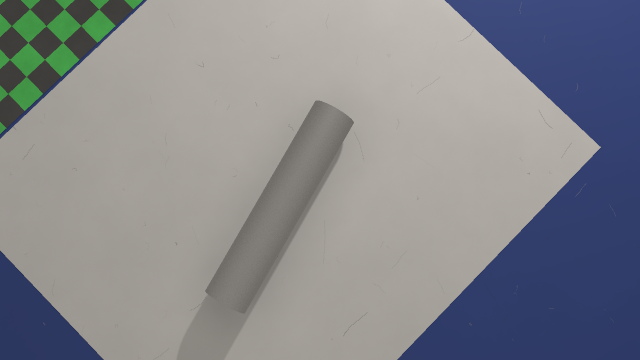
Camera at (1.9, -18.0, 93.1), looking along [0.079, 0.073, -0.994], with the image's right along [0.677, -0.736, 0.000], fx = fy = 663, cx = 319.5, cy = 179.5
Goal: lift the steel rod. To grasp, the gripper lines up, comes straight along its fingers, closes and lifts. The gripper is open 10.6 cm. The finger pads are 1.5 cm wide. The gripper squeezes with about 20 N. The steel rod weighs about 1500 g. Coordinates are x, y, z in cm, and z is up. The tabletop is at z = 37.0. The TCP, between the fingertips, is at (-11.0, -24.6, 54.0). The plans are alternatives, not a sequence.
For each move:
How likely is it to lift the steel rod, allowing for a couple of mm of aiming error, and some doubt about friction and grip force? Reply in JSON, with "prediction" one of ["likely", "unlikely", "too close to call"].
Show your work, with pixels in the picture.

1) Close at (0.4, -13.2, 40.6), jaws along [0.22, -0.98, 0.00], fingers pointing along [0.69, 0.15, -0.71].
Open fingertips: (204, 190) and (320, 257)
Their height above the table: 3.6 cm
Way in: clear.
The fingers overlap it by 0.8 cm from their tips.
They meet a corner or a slope.
That's too steep for friction to hold.
Answer: {"prediction": "unlikely"}

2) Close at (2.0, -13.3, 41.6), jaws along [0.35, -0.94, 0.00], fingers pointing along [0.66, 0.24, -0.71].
Open fingertips: (213, 183) and (339, 235)
Their height above the table: 4.6 cm
Way in: clear.
Between the pads: nothing. They close 0.6 cm short of it.
Answer: {"prediction": "unlikely"}
